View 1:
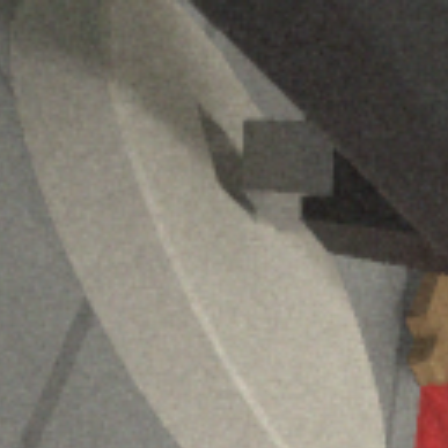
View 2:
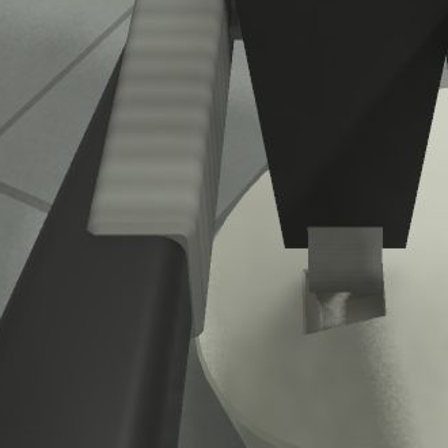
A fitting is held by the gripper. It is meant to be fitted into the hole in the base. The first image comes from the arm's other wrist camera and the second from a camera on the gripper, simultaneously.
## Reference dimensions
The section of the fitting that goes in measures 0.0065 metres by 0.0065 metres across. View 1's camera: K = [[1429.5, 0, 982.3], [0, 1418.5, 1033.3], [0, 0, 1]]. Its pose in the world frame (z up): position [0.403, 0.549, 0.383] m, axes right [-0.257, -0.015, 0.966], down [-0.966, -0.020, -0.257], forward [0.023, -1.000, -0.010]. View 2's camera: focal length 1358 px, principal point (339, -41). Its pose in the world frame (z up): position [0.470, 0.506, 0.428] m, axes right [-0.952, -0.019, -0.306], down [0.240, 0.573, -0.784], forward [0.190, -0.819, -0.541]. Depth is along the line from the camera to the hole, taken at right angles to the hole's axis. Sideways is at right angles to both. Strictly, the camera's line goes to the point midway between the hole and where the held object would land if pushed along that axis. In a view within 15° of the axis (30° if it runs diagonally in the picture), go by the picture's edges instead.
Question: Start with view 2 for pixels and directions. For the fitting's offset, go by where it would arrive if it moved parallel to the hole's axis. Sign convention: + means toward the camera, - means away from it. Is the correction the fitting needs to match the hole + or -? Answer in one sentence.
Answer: The correction is +.
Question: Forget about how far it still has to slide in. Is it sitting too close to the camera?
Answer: No
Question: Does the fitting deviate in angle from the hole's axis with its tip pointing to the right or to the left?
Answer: left
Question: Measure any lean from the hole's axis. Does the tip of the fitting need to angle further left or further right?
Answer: Further right
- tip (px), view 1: (259, 176)
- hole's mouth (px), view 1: (229, 165)
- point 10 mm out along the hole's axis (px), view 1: (334, 137)
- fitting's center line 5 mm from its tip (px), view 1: (313, 178)
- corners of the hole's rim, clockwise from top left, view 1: (195, 100), (239, 150), (261, 227), (218, 182)
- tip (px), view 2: (345, 266)
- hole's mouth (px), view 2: (342, 292)
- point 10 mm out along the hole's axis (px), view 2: (308, 218)
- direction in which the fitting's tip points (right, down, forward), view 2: [0.00, 0.83, 0.56]
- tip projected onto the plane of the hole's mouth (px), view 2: (351, 281)
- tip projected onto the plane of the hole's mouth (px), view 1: (238, 181)
